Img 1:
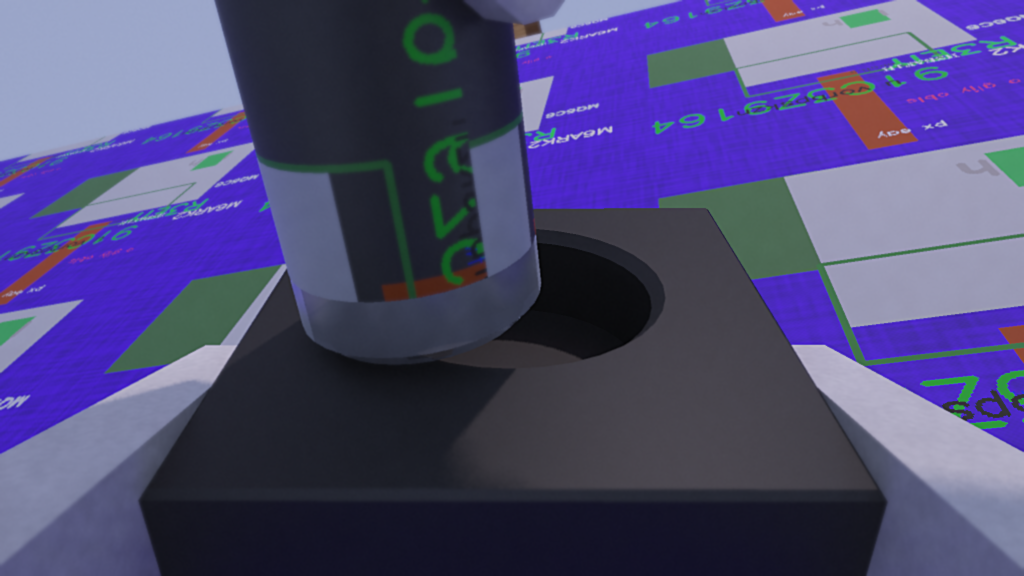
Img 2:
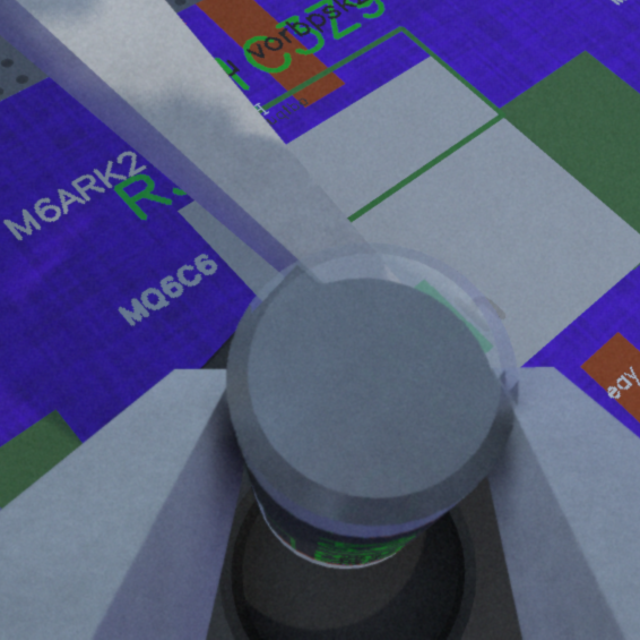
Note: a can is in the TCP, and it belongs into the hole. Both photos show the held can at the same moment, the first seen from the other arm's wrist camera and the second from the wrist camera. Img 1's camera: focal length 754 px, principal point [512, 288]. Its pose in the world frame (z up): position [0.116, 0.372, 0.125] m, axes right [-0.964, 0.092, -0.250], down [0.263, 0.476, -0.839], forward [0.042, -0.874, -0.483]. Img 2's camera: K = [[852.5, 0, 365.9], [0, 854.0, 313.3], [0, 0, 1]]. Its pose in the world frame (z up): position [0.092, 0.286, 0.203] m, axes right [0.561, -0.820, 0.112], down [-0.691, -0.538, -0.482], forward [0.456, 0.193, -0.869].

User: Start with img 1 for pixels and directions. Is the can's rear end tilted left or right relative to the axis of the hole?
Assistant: left
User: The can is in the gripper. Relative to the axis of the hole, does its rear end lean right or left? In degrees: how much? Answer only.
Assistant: 6.1° left
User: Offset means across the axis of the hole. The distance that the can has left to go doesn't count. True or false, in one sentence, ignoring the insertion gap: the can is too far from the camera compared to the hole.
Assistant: False, it is not too far from the camera.
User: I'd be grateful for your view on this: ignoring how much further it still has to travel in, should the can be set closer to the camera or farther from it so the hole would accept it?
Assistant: farther
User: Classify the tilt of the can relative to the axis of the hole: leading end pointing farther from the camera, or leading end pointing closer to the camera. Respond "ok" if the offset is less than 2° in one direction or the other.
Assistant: ok
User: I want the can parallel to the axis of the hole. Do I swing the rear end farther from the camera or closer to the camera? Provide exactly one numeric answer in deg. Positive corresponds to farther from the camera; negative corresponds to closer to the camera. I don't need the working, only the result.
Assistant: -1.2
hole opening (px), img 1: [512, 285]
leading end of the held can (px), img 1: [425, 310]
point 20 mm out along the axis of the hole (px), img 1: [511, 122]
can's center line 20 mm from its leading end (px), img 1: [392, 132]
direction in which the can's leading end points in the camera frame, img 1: [0.11, 0.89, 0.44]
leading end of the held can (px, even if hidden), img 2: [345, 476]
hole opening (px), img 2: [347, 569]
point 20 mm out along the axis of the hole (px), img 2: [342, 570]
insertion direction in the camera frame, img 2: [0.01, 0.28, 0.96]
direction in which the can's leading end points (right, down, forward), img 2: [-0.07, 0.35, 0.93]
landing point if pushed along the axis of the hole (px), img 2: [345, 477]
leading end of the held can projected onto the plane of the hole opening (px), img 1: [426, 321]
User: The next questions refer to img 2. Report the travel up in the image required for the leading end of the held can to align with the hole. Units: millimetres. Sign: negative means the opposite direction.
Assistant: -13
